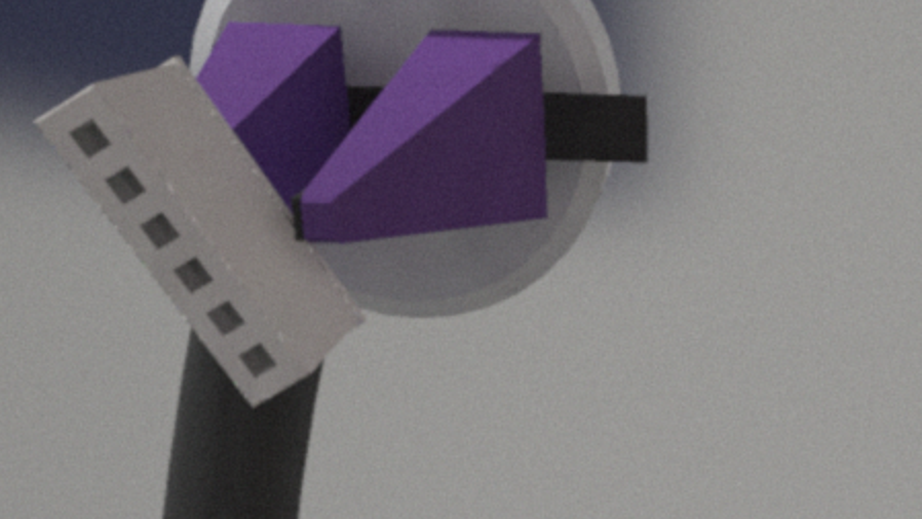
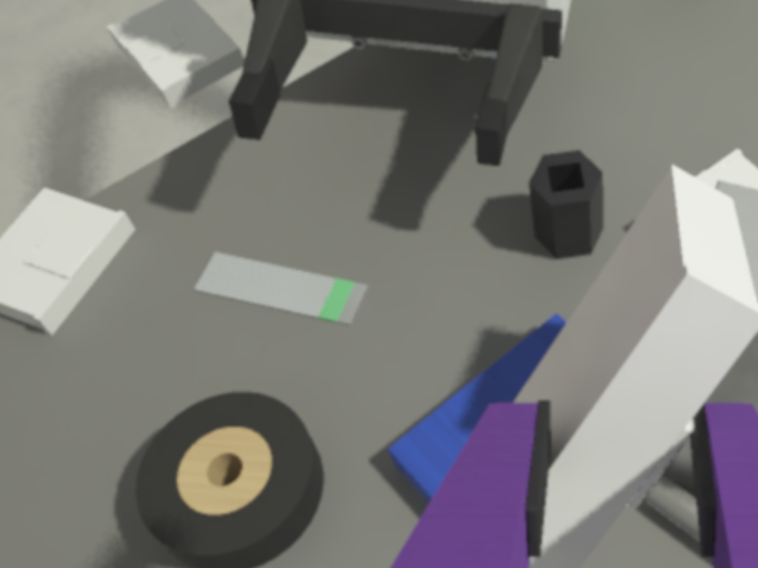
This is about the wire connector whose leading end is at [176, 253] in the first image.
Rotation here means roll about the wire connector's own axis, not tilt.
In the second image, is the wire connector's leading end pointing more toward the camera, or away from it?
Away
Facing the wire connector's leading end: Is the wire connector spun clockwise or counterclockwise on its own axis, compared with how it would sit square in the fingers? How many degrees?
Counterclockwise, 31°
